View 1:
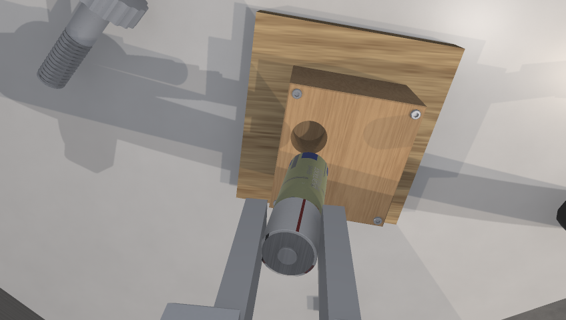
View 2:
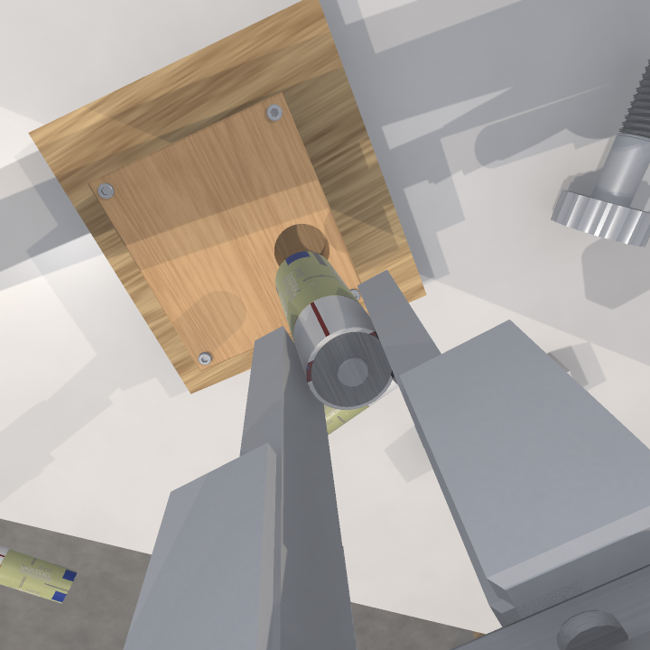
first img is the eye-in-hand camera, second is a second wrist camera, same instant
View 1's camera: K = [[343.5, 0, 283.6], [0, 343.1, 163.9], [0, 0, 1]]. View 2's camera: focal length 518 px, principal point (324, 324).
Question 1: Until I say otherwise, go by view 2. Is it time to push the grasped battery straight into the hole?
No. Tilt the grasped battery's back end 7° left, pivoting on its tip. Then guide it straight in.
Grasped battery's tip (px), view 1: (308, 169)
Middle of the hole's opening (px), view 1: (308, 137)
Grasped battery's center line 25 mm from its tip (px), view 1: (302, 192)
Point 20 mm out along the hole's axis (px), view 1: (308, 151)
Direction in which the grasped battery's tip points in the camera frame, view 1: [0.17, -0.41, 0.89]
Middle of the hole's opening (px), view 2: (302, 251)
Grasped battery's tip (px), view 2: (305, 280)
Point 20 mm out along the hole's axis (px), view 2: (303, 264)
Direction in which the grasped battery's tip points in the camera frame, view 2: [-0.19, -0.37, 0.91]
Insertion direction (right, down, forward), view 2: [-0.07, -0.39, 0.92]
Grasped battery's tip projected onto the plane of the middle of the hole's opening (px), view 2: (301, 250)
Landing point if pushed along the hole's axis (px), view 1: (308, 138)
